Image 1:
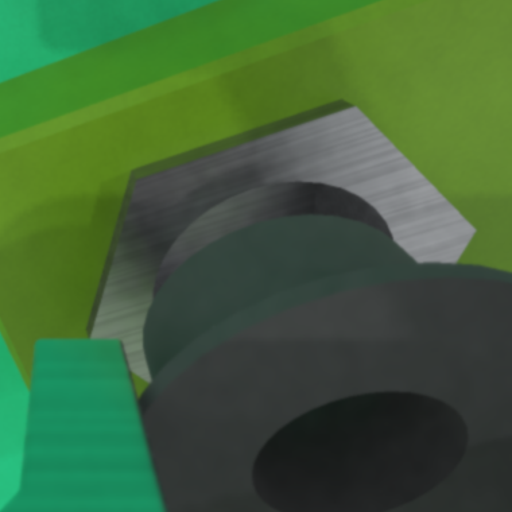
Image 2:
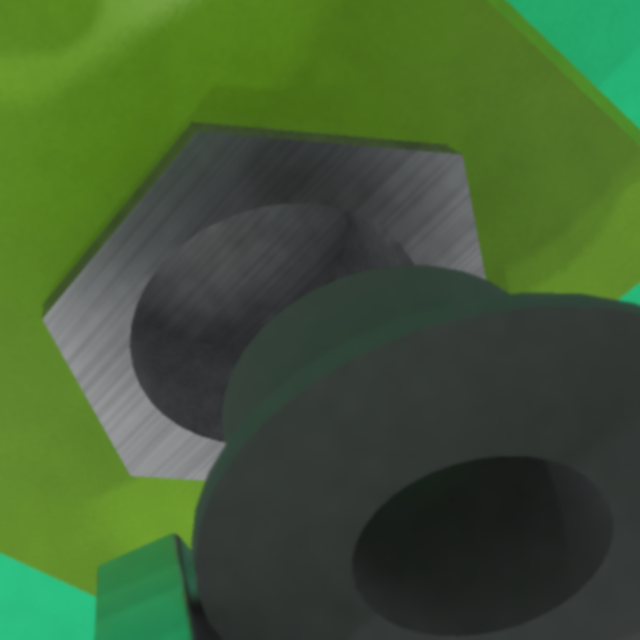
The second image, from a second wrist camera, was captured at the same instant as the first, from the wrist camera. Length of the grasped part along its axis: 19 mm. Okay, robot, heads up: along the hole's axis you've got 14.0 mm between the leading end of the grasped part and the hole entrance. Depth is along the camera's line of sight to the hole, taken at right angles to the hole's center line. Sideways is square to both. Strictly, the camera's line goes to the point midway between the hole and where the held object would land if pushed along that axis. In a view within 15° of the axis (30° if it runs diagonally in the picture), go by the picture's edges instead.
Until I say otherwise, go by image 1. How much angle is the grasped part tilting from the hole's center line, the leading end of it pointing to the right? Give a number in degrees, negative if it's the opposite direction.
2
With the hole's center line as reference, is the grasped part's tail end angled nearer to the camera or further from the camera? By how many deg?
further, 3 degrees
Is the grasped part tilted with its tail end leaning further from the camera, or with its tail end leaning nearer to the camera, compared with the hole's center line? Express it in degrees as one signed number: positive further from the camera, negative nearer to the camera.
3
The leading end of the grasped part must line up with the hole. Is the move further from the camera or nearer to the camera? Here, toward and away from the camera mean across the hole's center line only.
further
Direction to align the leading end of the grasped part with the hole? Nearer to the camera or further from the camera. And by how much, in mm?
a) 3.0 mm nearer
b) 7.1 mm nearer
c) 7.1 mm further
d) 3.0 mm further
c
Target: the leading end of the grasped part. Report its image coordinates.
(275, 327)
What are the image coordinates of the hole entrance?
(271, 289)
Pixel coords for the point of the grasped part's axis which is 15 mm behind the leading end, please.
(334, 425)
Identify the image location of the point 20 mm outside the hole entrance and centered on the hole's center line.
(341, 384)
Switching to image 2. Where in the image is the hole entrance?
(274, 336)
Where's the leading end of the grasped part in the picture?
(381, 407)
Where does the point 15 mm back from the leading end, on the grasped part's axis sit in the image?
(452, 512)
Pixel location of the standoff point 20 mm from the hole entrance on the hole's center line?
(332, 449)
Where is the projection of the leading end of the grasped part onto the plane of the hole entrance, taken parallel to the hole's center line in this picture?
(333, 334)
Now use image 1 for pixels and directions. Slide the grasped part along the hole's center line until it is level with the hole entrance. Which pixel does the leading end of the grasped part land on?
(235, 268)
